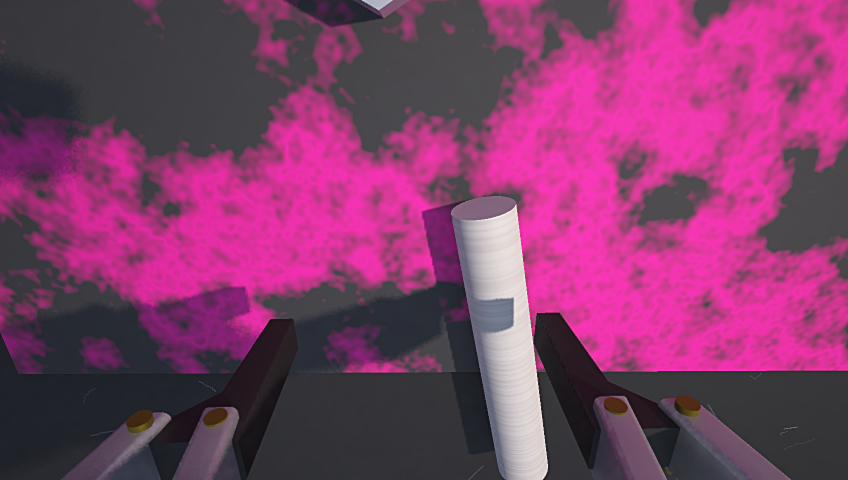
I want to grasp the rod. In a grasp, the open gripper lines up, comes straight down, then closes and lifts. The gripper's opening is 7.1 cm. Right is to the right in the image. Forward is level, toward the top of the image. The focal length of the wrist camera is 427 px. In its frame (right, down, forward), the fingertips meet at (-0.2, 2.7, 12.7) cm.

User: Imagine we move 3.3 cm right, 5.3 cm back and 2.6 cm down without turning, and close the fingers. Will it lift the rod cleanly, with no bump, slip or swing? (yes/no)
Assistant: yes

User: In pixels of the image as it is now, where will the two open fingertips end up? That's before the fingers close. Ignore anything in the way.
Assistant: (410, 403) and (585, 398)

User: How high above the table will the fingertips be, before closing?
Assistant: 0.9 cm

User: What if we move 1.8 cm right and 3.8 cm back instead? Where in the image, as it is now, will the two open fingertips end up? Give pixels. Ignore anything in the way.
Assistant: (364, 428) and (577, 422)

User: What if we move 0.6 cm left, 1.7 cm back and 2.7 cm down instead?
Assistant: (302, 329) and (494, 325)

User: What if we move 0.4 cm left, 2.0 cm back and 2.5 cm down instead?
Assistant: (308, 339) and (501, 334)

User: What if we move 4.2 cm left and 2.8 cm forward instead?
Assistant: (126, 250) and (391, 245)

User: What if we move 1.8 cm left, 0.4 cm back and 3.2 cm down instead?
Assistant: (269, 292) and (462, 288)
